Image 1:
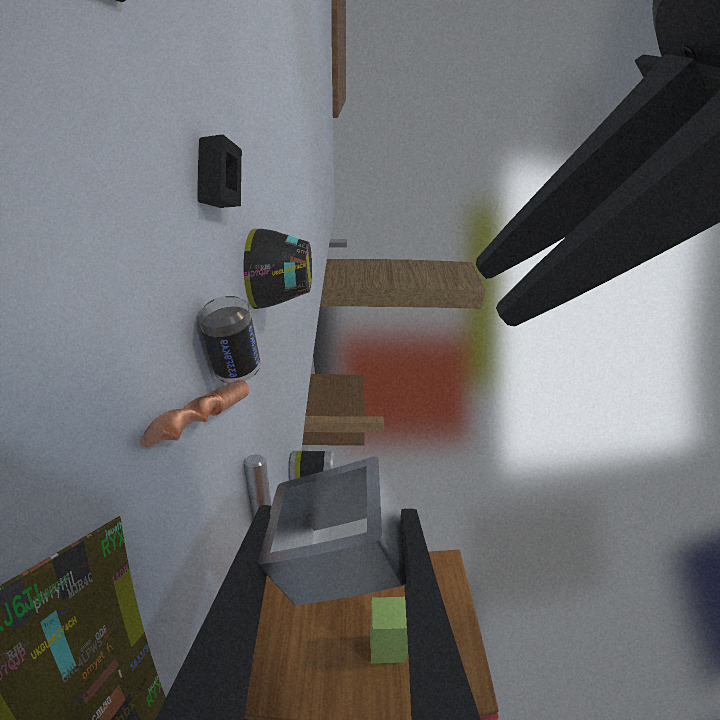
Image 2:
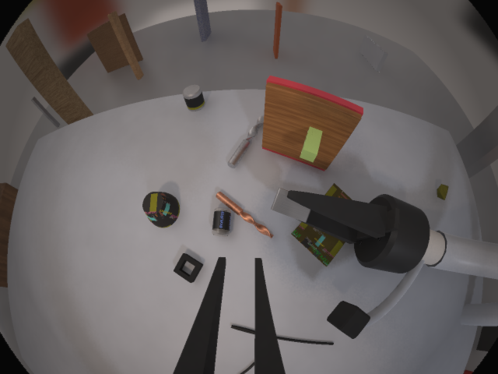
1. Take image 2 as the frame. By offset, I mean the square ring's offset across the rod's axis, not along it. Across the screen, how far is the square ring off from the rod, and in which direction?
1.5 mm to the left
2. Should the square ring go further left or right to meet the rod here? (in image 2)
right
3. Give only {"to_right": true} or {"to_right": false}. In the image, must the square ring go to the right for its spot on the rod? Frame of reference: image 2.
{"to_right": true}
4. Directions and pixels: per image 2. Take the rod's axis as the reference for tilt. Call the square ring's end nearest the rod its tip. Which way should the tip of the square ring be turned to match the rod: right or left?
Left
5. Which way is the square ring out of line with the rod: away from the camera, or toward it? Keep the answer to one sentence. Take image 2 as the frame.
It is out of line away from the camera.
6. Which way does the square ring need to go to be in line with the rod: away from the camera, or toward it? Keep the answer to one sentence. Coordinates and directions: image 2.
It needs to go toward the camera.
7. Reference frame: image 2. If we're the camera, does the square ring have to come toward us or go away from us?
toward us
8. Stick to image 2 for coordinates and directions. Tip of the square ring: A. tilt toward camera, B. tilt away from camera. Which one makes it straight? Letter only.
B
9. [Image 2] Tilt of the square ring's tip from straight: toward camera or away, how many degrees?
Toward, 21.2°
